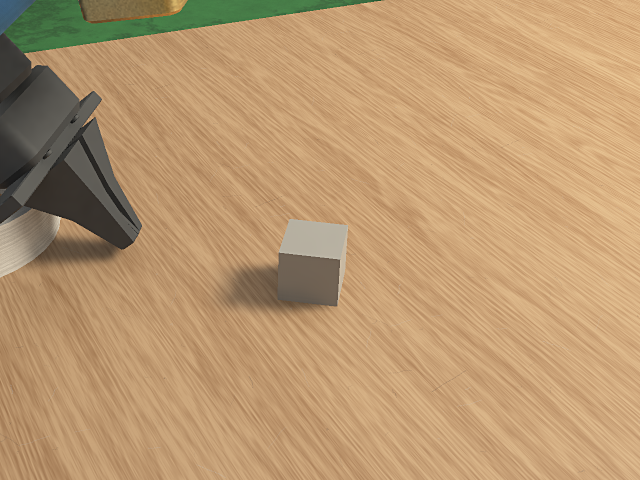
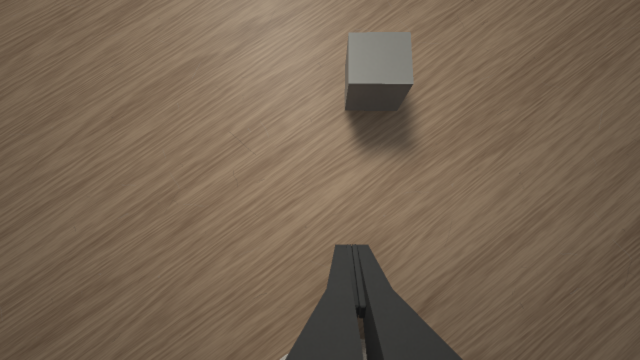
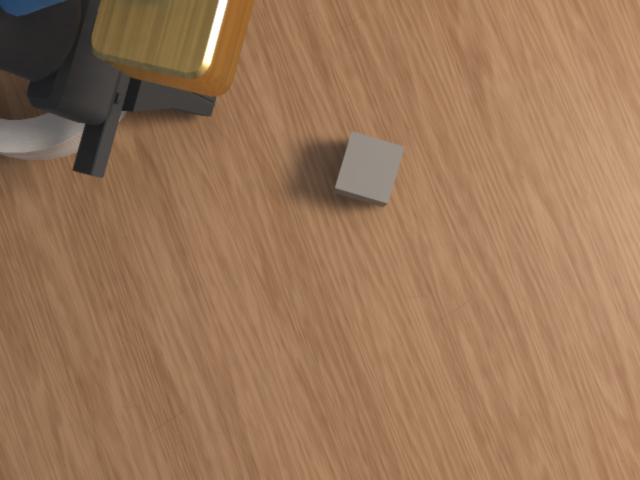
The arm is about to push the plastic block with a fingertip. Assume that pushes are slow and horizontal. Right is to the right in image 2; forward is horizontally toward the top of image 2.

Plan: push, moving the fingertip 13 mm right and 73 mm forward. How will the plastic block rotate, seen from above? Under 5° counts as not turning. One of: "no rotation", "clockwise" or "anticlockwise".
no rotation

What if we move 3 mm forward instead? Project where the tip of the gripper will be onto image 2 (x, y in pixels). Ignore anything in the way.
(350, 242)
